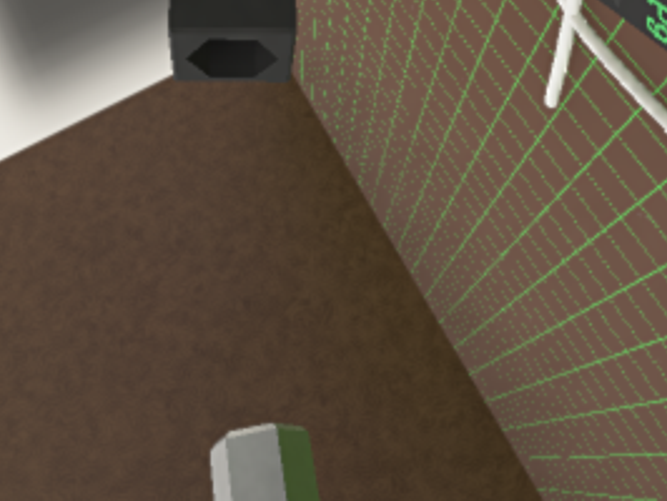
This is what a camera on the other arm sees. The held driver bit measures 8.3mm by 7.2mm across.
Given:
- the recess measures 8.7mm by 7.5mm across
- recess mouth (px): (232, 59)
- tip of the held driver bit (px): (258, 434)
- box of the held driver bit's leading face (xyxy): [217, 423, 298, 445]
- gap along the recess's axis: 28.3 mm
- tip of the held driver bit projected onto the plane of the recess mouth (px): (255, 110)
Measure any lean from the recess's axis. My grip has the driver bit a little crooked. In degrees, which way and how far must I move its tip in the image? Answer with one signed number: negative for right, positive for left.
-8°
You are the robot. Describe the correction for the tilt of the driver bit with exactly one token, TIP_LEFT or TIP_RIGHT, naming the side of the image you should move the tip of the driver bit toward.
TIP_RIGHT
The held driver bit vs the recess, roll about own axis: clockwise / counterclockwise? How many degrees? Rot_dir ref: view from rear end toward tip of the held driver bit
counterclockwise, 12 degrees
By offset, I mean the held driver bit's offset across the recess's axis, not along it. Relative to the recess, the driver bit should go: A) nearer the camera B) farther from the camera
A
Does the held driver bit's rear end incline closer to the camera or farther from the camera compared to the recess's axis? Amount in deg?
closer, 6 degrees
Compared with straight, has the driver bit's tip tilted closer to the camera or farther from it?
Farther from the camera.
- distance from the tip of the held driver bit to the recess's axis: 11.6 mm
